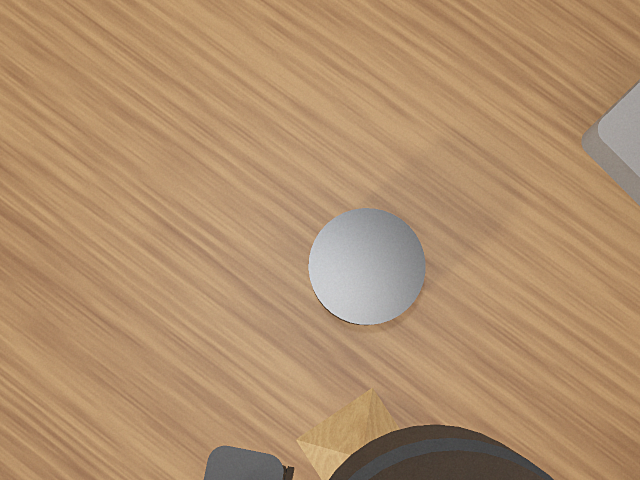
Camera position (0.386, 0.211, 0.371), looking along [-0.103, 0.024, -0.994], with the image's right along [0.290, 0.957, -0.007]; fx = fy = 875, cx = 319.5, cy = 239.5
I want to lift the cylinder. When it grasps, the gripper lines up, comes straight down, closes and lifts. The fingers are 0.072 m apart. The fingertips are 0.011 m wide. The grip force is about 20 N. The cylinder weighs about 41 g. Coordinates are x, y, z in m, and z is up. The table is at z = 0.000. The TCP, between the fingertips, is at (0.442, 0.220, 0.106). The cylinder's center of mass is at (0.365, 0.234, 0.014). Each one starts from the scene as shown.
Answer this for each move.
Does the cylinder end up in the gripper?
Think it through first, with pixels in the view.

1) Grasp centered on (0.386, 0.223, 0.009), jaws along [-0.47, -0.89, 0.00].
Open fingertips: (268, 307) and (440, 340)
Their height above the table: 0.009 m
Way in: clear.
The fingers overlap it by 0.018 m from their tips.
They meet a corner or a slope.
That's too steep for friction to hold.
Answer: No

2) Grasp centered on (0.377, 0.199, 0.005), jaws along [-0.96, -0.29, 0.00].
Open fingertips: (243, 249) and (339, 393)
Their height above the table: 0.005 m
Way in: clear.
Between the pads: nothing. They close 0.009 m to the side of it.
Answer: No

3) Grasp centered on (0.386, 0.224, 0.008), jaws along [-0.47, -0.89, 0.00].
Open fingertips: (270, 308) and (441, 341)
Their height above the table: 0.008 m
Way in: clear.
The fingers overlap it by 0.019 m from their tips.
They meet a corner or a slope.
That's too steep for friction to hold.
Answer: No

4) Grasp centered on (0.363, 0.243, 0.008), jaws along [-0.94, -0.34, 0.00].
Open fingertips: (332, 188) and (436, 327)
Their height above the table: 0.008 m
Way in: clear.
The fingers overlap it by 0.020 m from their tips.
Width at the pads: 0.044 m
Once gripped, the pads press on it about 10° from head-on.
Weight: about 41 g
Center of mass: (365, 268), 0.009 m horizontally from the middle of where it's gripped
The pads can hold that.
Answer: Yes

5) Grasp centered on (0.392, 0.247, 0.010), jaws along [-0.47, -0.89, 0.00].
Open fingertips: (327, 305) and (500, 338)
Their height above the table: 0.010 m
Way in: a finger hits the cylinder at (329, 291).
Answer: No
